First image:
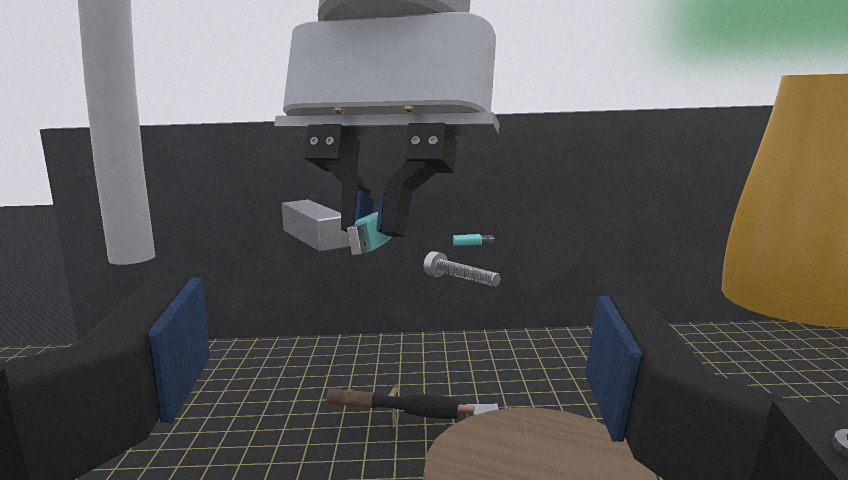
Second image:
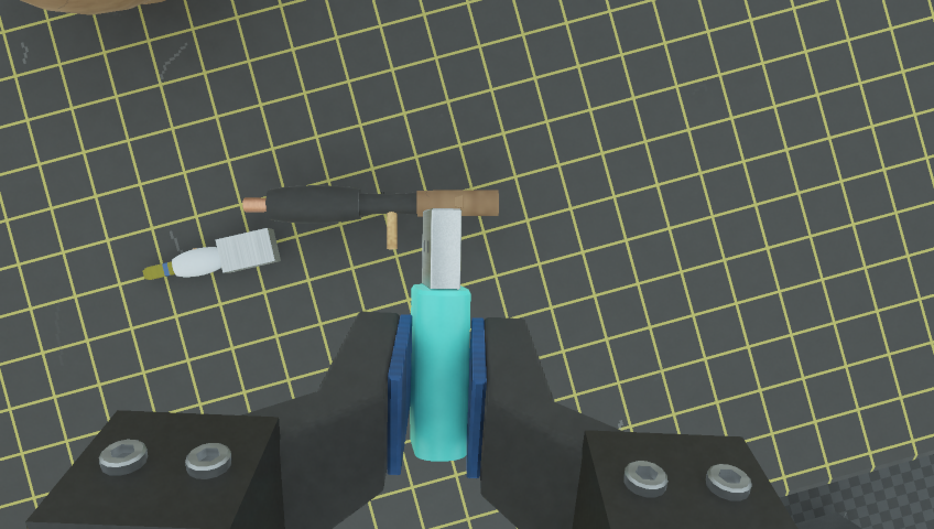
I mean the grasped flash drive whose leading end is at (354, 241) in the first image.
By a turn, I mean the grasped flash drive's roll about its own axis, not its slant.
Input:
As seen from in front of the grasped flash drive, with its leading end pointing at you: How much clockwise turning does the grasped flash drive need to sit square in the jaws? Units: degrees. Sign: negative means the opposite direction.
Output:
8.9
